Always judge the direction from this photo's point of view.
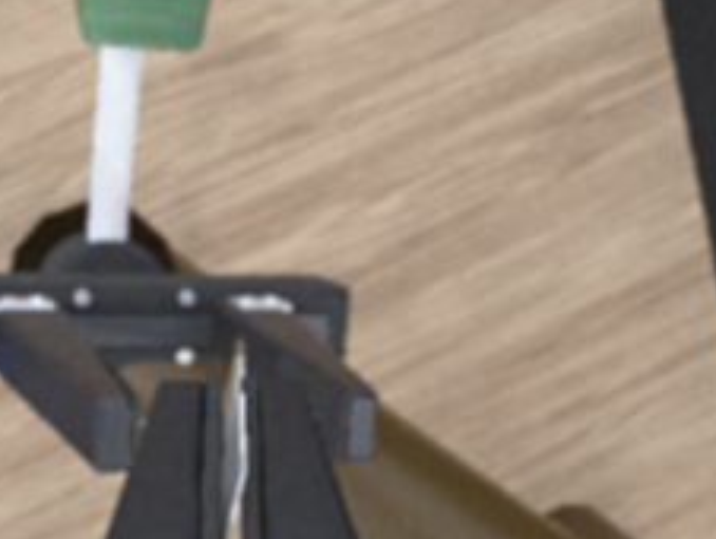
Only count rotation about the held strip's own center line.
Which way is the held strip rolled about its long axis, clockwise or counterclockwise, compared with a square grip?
Clockwise
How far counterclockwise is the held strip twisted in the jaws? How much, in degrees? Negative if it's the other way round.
-12
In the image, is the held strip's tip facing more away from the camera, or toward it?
Away
